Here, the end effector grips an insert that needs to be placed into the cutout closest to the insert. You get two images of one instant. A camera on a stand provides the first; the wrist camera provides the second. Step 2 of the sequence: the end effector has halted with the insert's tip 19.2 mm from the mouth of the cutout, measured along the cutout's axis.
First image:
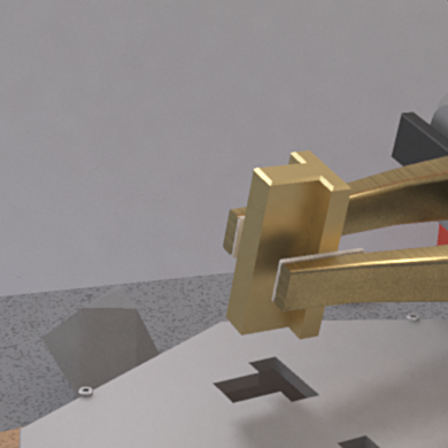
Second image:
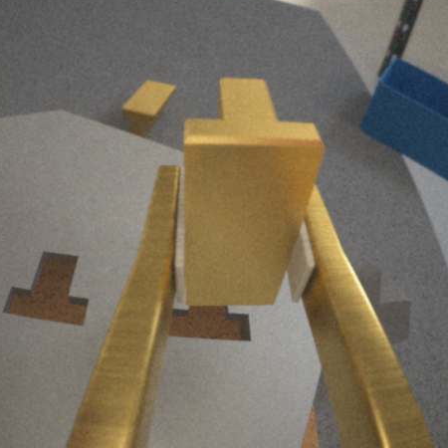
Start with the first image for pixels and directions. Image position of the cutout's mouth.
(260, 384)
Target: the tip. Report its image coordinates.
(266, 322)
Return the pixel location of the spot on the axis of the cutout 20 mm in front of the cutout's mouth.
(264, 324)
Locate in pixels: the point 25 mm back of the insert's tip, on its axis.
(280, 250)
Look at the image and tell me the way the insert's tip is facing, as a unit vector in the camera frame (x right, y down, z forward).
[-0.15, 0.87, 0.46]
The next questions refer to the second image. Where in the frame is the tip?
(228, 271)
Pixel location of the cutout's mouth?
(208, 302)
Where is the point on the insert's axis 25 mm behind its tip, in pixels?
(237, 206)
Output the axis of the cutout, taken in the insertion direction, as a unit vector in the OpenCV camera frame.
[-0.15, 0.72, 0.68]
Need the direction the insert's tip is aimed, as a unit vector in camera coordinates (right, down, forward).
[-0.01, 0.70, 0.72]
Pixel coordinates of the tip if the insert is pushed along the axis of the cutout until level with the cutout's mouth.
(214, 308)
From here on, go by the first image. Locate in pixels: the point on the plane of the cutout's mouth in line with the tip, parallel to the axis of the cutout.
(262, 380)
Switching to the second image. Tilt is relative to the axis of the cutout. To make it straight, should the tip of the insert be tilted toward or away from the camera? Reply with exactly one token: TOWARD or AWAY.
TOWARD
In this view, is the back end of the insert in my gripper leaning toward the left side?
Yes
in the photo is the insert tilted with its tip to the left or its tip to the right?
right
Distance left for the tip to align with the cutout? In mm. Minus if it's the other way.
2.3
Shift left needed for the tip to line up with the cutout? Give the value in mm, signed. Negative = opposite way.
2.3
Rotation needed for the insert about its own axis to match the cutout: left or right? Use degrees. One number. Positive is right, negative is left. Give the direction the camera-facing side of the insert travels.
0
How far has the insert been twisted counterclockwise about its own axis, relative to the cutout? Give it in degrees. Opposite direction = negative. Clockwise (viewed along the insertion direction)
0
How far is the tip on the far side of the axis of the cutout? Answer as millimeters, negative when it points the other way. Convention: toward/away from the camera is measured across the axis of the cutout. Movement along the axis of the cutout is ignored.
-1.1
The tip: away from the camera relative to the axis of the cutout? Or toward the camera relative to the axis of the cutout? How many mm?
1.1 mm toward
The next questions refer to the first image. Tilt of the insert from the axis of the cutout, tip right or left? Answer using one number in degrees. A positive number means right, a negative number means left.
-7
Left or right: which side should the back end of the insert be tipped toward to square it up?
Left
